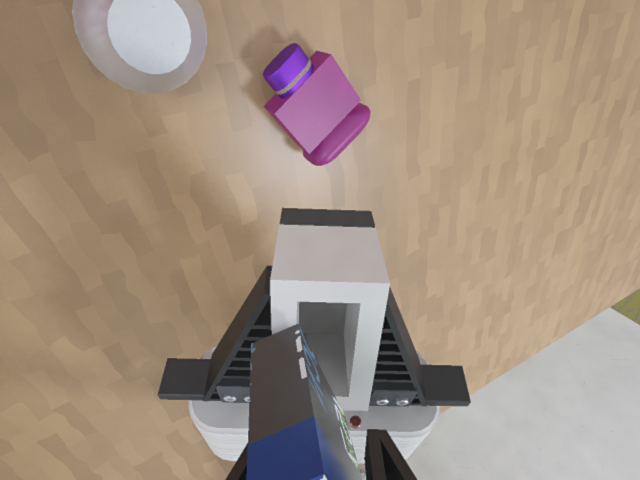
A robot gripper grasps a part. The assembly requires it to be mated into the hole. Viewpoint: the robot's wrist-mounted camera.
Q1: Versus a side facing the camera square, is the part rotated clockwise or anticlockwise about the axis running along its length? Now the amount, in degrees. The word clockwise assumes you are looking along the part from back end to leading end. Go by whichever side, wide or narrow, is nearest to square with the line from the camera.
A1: Anticlockwise, 16°
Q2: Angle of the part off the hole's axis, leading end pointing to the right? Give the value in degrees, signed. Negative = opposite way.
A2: -8
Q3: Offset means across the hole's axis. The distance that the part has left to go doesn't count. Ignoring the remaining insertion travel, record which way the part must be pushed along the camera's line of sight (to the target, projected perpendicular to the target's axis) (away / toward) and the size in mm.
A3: Toward, 4.3 mm
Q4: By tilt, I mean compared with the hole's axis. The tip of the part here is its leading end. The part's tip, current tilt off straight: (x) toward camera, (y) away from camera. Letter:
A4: y
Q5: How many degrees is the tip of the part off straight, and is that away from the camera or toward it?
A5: 13°, away from the camera
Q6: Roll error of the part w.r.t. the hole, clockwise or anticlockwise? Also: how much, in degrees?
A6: Anticlockwise, 24°
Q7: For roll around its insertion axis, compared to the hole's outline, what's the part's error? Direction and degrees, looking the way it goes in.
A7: Counterclockwise 24°
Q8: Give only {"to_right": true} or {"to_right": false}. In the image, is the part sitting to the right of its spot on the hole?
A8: {"to_right": false}
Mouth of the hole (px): (325, 353)
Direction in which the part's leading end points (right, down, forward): [-0.14, -0.33, 0.93]
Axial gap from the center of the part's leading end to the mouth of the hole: 5.3 mm
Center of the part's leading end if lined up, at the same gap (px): (325, 369)
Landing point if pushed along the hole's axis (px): (301, 364)
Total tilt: 15°
